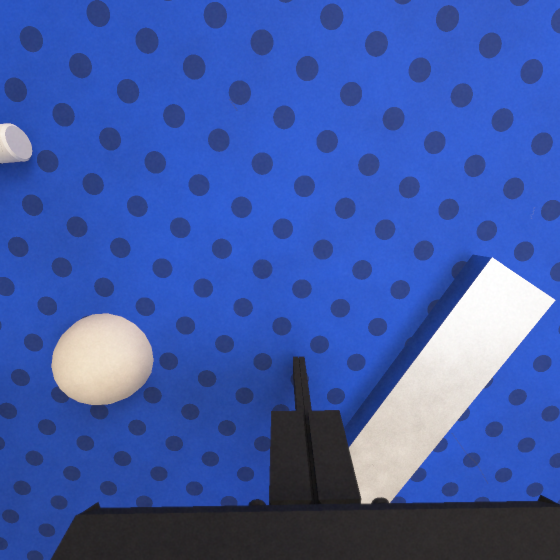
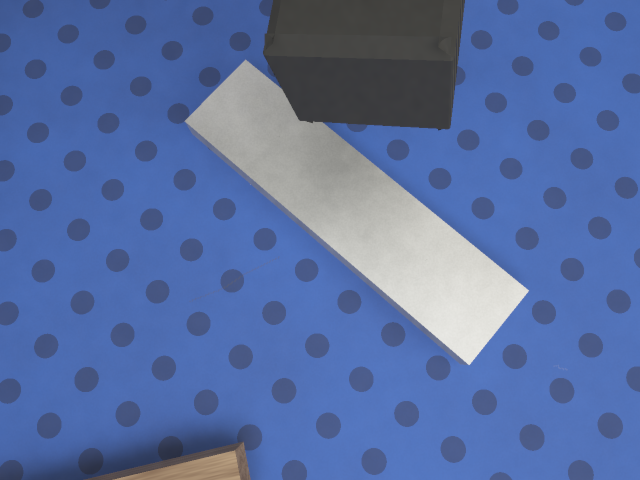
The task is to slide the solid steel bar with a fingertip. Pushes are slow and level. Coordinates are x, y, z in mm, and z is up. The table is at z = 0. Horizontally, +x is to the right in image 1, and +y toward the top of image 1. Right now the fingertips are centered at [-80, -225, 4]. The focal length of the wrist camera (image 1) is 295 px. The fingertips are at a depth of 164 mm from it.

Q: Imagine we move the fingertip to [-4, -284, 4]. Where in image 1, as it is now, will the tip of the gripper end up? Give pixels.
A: [424, 456]

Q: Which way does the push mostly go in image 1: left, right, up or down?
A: right

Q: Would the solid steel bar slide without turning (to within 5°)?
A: No
